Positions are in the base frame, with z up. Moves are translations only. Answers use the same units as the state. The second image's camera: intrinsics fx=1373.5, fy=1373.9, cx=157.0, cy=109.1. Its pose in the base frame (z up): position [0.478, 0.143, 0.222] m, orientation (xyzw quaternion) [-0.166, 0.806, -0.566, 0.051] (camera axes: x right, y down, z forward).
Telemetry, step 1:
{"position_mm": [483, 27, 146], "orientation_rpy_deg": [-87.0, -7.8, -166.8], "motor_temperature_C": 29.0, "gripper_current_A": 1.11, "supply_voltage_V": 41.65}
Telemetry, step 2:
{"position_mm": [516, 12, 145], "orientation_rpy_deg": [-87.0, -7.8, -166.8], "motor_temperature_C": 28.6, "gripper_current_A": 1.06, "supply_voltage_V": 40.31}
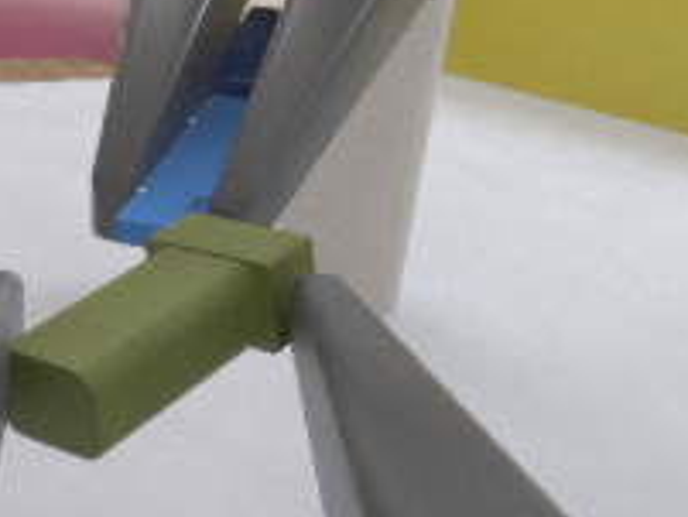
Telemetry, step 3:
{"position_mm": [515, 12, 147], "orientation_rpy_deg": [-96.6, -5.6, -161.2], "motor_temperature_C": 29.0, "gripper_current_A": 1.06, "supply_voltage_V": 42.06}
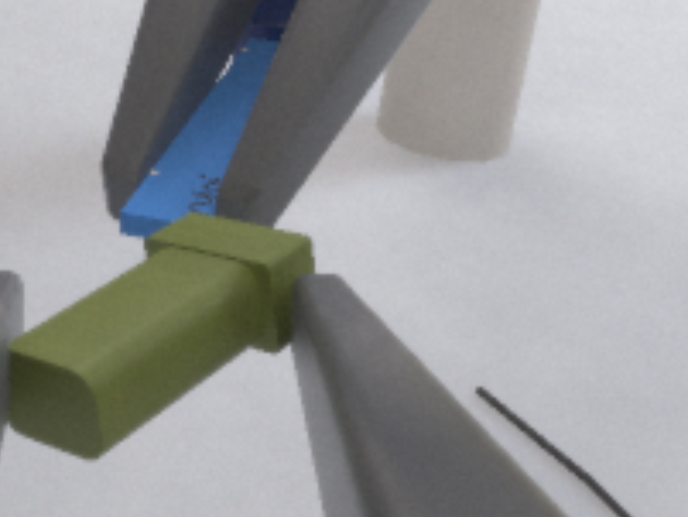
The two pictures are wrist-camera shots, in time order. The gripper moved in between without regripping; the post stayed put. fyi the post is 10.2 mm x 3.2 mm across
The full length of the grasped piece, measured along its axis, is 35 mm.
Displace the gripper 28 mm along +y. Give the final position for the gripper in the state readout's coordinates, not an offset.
[515, 40, 147]
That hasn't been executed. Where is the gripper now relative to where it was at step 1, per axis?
[32, -15, 1]
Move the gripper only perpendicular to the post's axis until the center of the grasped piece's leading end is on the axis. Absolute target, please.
[528, 12, 146]
